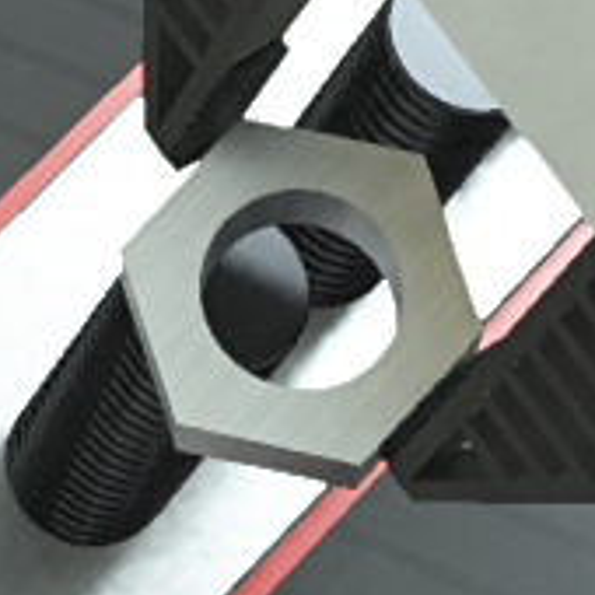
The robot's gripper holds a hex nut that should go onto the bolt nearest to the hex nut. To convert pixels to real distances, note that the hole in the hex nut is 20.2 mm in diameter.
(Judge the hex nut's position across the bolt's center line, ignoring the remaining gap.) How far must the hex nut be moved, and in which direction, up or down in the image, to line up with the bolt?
6.4 mm up
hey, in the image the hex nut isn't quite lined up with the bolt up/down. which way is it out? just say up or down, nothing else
down
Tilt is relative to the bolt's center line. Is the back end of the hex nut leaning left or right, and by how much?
Left, 15°
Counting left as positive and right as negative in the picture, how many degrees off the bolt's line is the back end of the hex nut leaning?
15°
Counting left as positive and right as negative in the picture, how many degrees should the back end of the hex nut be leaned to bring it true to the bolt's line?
-15°
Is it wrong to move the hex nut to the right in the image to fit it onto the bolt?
Yes
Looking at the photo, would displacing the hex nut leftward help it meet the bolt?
Yes
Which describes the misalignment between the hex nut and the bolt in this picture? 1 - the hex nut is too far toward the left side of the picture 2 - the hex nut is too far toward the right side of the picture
2
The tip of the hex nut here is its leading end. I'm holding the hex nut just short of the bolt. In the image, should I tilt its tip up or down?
Down
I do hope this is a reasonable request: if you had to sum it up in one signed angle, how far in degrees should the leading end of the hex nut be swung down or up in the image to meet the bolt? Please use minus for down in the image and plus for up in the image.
-9°
